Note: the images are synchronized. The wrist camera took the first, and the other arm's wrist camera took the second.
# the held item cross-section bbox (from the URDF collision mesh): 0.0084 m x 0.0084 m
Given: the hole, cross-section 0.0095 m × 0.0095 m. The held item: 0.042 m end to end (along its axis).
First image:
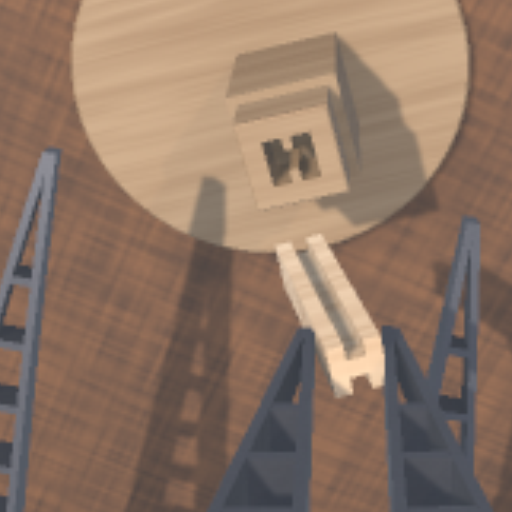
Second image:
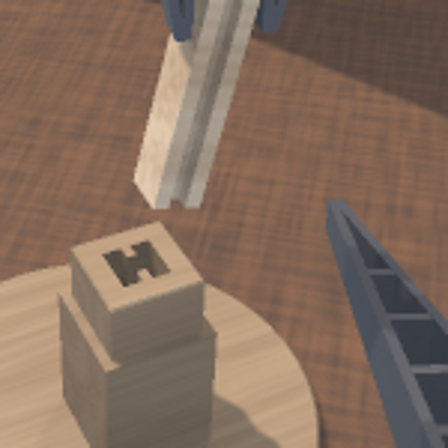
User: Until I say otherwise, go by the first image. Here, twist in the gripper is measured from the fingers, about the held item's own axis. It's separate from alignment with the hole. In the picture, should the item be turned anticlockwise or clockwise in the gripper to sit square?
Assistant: clockwise

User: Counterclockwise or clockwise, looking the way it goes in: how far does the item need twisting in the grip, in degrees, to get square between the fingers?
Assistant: clockwise, 10.3 degrees

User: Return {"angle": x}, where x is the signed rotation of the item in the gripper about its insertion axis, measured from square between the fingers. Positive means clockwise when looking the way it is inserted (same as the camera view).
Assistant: {"angle": -10.3}

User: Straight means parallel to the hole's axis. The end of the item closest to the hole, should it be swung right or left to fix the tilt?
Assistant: It should be swung right.

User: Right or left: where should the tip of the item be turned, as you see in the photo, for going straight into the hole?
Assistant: right

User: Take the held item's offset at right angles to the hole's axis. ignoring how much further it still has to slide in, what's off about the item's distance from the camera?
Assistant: it's too far

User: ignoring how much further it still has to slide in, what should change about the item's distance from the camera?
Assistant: make it closer

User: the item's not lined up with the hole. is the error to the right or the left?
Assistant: to the right

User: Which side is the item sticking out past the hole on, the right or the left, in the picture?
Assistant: right

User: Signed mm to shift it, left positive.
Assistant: 3.5 mm

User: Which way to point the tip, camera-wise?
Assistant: Toward the camera.
